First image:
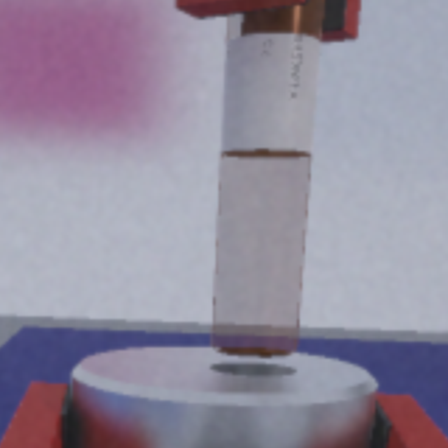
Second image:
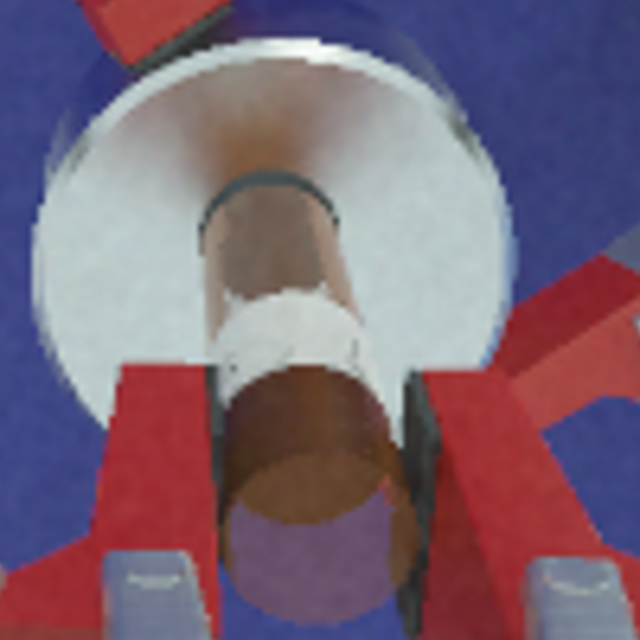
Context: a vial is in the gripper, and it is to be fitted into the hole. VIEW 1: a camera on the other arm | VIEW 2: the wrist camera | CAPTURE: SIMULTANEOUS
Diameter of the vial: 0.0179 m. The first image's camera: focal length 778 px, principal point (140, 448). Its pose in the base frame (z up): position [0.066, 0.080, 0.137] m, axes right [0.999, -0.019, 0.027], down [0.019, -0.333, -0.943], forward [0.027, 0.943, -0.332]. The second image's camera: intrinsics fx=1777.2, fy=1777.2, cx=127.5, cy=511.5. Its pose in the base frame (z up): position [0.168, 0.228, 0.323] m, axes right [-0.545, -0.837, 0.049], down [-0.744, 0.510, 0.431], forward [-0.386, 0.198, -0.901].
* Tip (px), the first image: (253, 351)
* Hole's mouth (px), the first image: (252, 368)
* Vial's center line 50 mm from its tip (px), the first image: (269, 94)
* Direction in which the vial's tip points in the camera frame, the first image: [-0.02, 0.97, 0.26]
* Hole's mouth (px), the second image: (269, 238)
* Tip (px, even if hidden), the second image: (269, 248)
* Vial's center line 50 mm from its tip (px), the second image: (297, 410)
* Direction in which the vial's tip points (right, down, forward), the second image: [0.01, -0.47, 0.88]
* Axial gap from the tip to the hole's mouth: 3.6 mm
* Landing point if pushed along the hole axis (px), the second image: (268, 239)
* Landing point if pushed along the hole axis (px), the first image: (252, 368)
